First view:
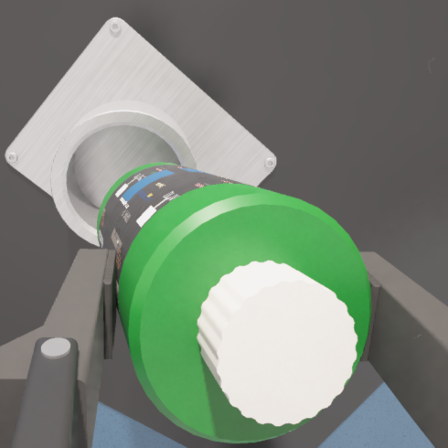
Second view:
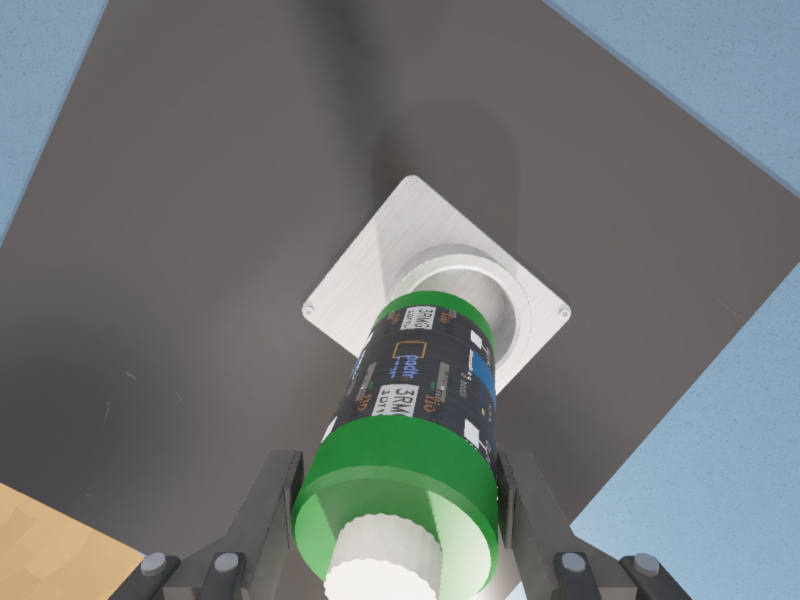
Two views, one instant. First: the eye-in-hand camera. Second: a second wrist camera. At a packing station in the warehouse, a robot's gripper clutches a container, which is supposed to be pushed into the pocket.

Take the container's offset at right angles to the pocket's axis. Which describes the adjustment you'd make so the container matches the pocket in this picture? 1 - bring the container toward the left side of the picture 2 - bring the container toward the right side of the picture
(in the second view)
2
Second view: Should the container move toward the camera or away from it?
away
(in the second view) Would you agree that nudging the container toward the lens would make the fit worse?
Yes
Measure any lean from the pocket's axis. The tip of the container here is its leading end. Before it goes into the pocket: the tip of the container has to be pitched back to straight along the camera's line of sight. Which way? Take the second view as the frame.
Away from the lens
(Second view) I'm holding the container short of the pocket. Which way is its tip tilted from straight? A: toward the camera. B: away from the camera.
A
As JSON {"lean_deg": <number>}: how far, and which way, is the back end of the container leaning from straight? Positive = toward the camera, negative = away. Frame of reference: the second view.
{"lean_deg": -9}
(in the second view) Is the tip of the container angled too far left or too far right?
Too far right
